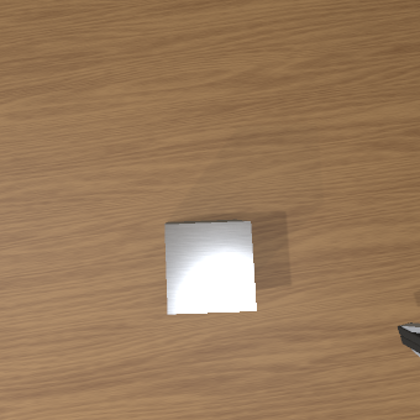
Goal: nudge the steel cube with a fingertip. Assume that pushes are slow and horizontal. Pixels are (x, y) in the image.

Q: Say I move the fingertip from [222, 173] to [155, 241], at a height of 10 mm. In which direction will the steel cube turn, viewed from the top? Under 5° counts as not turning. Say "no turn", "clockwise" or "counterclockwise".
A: counterclockwise
